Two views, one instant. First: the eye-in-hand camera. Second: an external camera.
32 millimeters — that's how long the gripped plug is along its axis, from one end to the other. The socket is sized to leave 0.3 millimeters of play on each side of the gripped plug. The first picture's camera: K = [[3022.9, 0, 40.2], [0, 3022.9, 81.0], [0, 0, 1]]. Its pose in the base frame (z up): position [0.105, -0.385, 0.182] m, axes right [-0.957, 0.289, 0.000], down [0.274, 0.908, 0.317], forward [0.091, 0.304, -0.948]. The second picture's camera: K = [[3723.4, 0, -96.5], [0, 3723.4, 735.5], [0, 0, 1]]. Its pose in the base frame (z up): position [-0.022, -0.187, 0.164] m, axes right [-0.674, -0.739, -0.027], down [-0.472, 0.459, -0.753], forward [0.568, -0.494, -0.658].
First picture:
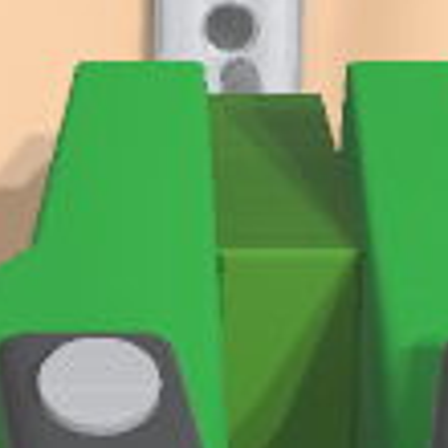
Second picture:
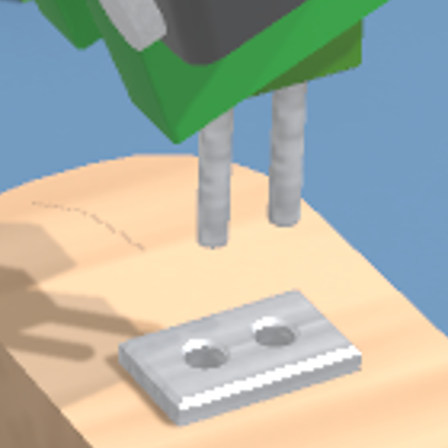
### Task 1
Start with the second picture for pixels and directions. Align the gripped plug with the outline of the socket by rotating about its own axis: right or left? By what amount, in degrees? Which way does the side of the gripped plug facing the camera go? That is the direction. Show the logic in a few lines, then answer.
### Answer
Across its tip, its midline runs from [199, 243] to [296, 214]
Matched to the socket, that would run from [199, 243] to [296, 214]
So it's rolled about 0°
Answer: 0 deg
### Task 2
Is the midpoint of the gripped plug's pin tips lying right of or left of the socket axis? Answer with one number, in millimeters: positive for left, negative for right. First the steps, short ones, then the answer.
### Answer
Tip at [248, 229], socket at [239, 343]
Gap along the axis ≈ 8.6 mm
Pushed straight in, it lands at [243, 342]
Its miss has a component of 3.7 px right
Scale that way ≈ 15.72 px/mm
Offset = 3.7 / 15.72 = 0.2 mm
Answer: -0.2
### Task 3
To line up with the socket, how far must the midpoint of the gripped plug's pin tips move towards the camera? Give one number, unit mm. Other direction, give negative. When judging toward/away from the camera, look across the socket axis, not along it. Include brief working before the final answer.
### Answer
The second picture: tip at [248, 229], socket at [239, 343]
The first picture: tip at [238, 122], socket at [228, 74]
Let g be the gap along the axis, d the offset away from the second picture's camera, and s the offset to the right in the second picture
s ≈ 0.2 mm
In the second picture it looks 7.1 mm out along the axis: 0.82 g + 0.58 d = 7.1
In the first picture it looks 2.5 mm out along the axis: 0.32 g - 0.63 d - 0.7 s = 2.5
Solving: g = 8.6 mm, d = 0.2 mm
Answer: 0.2
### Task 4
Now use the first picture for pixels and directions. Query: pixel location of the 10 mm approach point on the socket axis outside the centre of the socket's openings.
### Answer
[240, 136]
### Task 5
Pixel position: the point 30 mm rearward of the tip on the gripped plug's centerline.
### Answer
[283, 357]
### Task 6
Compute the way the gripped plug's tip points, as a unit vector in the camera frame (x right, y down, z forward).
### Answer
[0.00, -0.32, 0.95]
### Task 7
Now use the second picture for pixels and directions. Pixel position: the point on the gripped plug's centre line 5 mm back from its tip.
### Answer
[250, 160]
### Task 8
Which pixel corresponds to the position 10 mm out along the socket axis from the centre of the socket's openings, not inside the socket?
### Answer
[245, 210]
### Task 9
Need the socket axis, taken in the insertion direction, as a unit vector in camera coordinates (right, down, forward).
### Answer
[0.03, 0.75, 0.66]
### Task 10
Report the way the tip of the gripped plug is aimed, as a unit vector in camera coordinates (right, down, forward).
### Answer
[0.03, 0.75, 0.66]
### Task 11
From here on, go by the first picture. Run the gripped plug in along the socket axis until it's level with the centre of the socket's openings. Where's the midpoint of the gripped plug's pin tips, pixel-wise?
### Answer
[228, 70]
